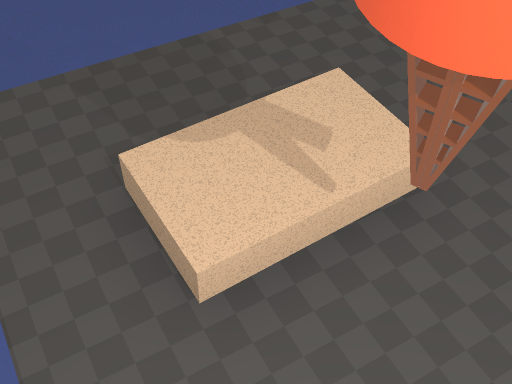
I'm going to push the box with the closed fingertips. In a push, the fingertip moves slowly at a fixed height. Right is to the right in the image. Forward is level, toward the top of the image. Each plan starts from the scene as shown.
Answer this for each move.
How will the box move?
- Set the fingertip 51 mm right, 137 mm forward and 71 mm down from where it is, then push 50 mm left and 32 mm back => It slides along with almost no turn.
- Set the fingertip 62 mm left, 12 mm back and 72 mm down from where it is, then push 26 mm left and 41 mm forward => It slides, and turns clockwise by about 15° (seen from above).
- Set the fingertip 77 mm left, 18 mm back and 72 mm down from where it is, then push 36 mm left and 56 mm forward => It slides, and turns clockwise by about 25° (seen from above).
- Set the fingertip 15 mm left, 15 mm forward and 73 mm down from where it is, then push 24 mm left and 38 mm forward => It slides along with almost no turn.
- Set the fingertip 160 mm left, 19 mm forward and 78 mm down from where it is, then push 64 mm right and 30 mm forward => It slides along with almost no turn.
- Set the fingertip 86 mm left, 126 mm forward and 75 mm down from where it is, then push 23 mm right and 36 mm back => It slides along with almost no turn.
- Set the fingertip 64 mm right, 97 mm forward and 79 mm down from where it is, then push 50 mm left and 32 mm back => It slides, and turns clockwise by about 10° (seen from above).
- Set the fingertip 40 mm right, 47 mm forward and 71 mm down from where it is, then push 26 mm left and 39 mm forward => It slides, and turns counterclockwise by about 15° (seen from above).
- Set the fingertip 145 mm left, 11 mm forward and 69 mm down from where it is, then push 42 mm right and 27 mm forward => It slides along with almost no turn.
